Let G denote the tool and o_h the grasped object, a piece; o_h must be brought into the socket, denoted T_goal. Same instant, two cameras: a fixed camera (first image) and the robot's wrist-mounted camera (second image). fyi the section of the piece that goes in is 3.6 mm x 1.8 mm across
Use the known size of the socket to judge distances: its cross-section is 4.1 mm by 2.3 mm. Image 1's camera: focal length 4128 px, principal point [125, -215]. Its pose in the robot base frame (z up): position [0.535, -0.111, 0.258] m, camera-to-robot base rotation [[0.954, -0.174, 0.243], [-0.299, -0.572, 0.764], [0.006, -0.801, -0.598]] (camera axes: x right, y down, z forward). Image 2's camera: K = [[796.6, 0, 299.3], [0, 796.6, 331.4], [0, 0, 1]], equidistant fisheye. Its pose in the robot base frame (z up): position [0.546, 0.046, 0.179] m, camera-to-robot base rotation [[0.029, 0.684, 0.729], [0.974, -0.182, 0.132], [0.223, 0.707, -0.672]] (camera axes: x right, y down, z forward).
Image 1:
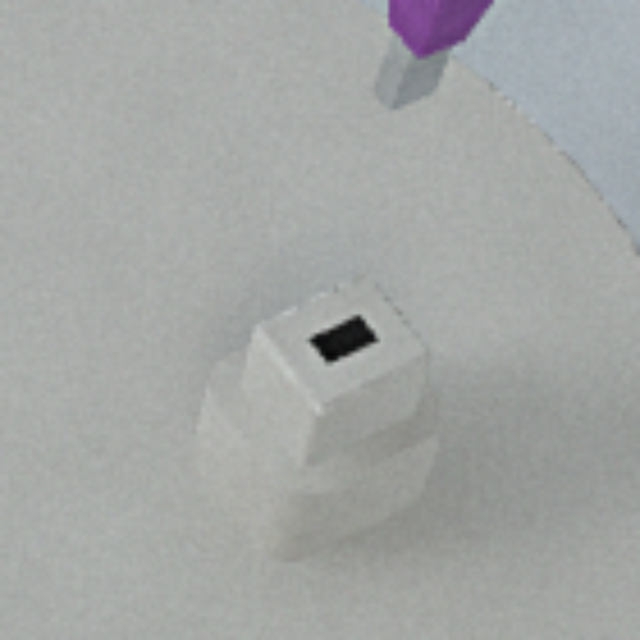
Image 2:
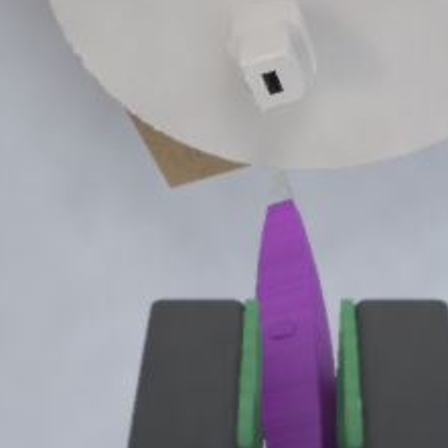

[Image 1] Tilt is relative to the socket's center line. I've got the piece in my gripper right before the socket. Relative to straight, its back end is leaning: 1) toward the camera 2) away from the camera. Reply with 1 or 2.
2
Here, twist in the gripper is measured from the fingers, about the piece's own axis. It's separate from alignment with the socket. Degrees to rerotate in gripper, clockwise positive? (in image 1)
+19°
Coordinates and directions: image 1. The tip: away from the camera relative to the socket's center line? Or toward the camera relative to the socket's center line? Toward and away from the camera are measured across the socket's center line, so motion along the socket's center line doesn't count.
away
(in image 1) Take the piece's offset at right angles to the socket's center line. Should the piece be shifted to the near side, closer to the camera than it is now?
Yes
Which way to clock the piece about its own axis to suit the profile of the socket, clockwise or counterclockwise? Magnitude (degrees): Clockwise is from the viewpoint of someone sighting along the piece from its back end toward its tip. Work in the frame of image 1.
clockwise, 2 deg
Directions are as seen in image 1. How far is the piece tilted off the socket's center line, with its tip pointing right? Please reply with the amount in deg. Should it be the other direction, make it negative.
-4
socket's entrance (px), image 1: [343, 339]
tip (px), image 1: [402, 93]
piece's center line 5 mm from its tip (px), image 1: [424, 36]
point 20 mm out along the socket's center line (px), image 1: [398, 144]
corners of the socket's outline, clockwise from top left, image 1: [307, 339], [359, 314], [380, 340], [328, 365]
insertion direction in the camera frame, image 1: [-0.12, 0.68, 0.72]
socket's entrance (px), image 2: [272, 82]
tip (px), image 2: [282, 180]
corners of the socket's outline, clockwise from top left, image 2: [260, 74], [275, 70], [284, 91], [269, 95]
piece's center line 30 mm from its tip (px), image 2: [298, 384]
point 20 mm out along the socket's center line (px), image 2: [272, 164]
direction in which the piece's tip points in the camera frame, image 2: [-0.07, -0.83, 0.55]
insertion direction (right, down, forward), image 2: [-0.02, -0.77, 0.64]
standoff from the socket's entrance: 23.3 mm
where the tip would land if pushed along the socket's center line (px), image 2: [281, 83]
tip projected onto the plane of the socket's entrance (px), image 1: [339, 322]
